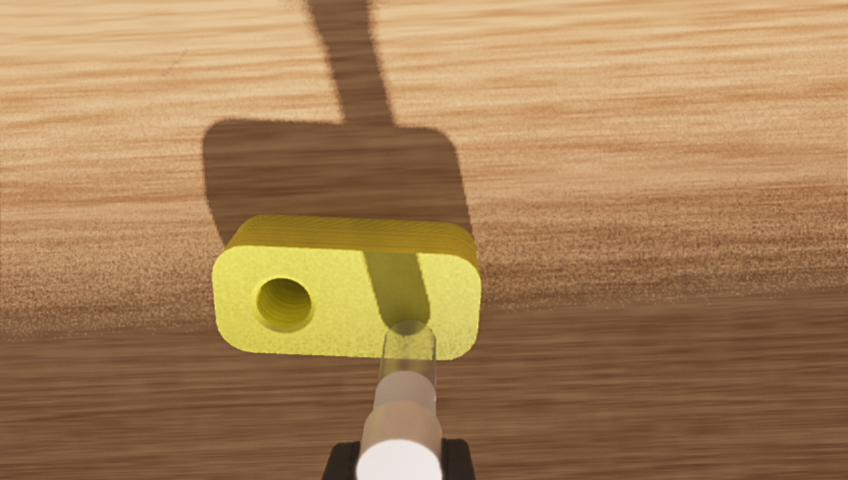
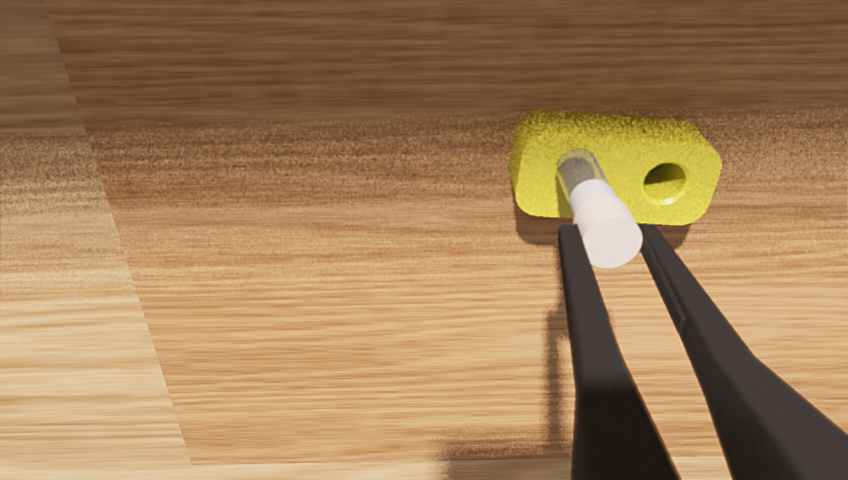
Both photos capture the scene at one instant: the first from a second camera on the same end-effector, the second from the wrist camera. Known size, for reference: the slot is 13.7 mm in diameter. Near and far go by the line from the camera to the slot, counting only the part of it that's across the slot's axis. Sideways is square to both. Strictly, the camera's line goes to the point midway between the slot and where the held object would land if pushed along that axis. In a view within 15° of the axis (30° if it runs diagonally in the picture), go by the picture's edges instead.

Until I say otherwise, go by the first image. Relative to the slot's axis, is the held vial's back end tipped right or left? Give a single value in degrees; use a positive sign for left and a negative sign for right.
0

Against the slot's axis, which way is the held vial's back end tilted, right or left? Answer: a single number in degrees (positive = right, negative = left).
0

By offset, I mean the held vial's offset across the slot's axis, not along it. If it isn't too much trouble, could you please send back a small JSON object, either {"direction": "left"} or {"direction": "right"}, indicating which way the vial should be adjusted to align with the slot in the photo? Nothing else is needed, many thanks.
{"direction": "left"}

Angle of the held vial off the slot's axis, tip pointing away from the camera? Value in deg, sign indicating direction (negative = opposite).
-1
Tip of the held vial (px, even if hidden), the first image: (410, 340)
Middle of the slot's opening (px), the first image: (282, 304)
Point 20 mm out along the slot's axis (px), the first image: (263, 349)
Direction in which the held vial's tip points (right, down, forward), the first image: [0.02, -0.40, 0.92]
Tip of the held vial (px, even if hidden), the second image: (575, 165)
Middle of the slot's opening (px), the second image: (665, 183)
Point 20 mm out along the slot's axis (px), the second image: (685, 215)
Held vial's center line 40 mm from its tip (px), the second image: (607, 233)
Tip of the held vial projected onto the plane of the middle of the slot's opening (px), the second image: (573, 159)
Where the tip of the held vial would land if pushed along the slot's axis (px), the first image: (410, 332)
